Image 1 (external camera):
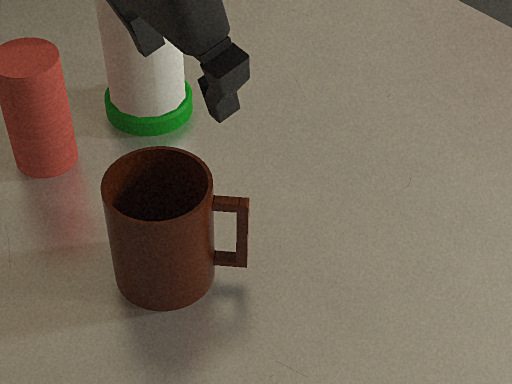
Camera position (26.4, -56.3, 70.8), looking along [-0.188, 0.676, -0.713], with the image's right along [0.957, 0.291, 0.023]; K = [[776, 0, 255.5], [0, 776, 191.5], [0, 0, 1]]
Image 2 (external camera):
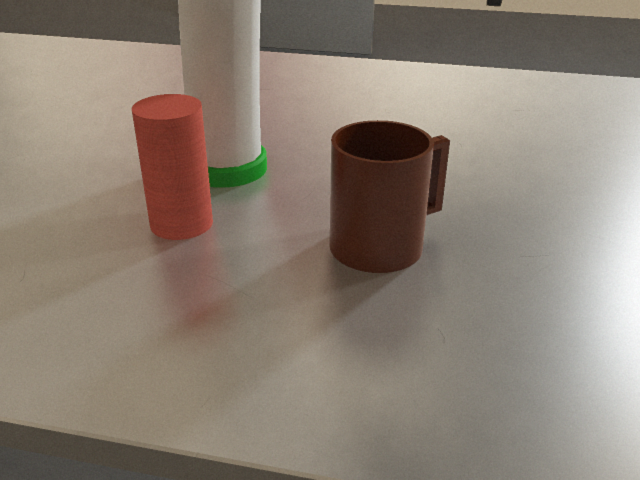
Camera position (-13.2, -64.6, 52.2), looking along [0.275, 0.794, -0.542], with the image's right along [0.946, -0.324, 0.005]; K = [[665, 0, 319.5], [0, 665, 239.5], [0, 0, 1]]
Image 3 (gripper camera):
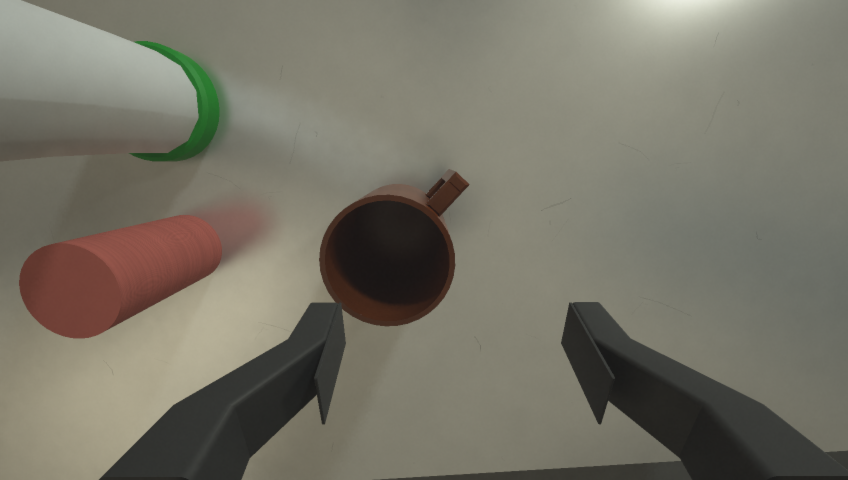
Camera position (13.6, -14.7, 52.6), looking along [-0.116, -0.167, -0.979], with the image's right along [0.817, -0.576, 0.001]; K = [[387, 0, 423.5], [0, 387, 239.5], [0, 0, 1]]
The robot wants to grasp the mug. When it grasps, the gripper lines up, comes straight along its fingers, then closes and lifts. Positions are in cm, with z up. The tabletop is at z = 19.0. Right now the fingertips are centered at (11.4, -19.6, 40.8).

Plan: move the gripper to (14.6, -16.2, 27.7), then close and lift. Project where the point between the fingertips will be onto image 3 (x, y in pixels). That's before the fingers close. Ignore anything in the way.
(450, 169)

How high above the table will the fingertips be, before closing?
8.7 cm

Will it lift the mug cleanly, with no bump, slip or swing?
No
